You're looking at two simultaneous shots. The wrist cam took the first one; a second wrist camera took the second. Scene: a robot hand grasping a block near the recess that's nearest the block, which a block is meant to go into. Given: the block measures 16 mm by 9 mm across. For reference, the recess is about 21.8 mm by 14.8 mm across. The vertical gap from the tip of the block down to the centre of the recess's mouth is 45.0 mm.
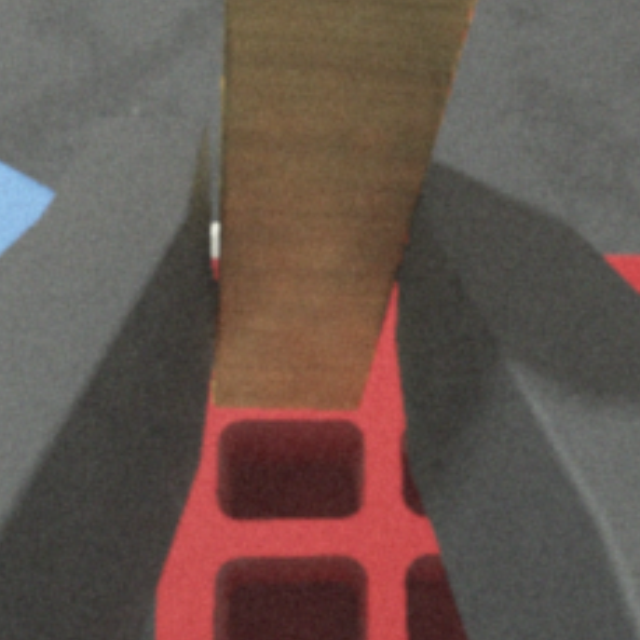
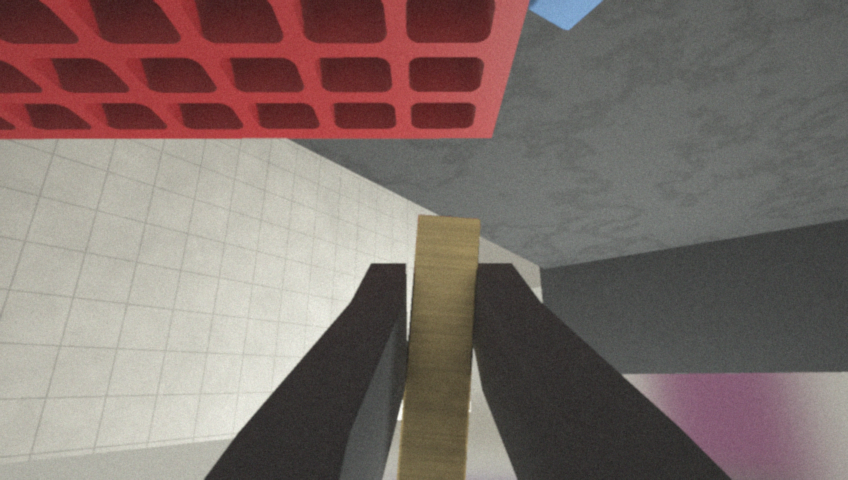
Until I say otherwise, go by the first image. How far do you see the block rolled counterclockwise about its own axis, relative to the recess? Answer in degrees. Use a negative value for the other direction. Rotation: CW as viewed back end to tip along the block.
0
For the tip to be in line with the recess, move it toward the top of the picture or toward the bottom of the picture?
down
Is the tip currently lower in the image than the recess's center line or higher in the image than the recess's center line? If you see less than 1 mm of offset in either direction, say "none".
higher
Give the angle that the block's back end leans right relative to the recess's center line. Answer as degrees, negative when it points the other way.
4
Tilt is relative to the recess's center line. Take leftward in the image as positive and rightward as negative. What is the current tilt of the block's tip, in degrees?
4°
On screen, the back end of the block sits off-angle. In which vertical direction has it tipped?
Up
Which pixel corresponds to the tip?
[287, 372]
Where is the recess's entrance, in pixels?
[291, 468]
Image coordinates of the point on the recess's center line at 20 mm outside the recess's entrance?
[289, 437]
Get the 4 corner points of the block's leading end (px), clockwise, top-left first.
[215, 333], [358, 338], [360, 411], [212, 408]
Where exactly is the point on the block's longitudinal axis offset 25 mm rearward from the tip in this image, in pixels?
[305, 250]
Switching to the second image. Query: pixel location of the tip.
[448, 220]
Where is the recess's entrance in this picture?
[445, 75]
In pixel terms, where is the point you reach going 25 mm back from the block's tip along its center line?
[441, 316]
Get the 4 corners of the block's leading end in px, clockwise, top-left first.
[417, 214], [481, 218], [476, 225], [418, 221]
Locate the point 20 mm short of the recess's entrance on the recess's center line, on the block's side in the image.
[446, 134]
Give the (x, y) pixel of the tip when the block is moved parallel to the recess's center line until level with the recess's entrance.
[445, 78]
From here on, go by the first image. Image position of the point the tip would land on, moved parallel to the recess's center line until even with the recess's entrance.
[291, 459]
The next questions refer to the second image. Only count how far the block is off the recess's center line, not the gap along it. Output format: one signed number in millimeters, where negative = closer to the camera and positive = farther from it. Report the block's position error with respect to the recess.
1.4
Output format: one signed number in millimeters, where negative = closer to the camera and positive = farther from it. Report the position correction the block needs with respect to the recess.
-1.4
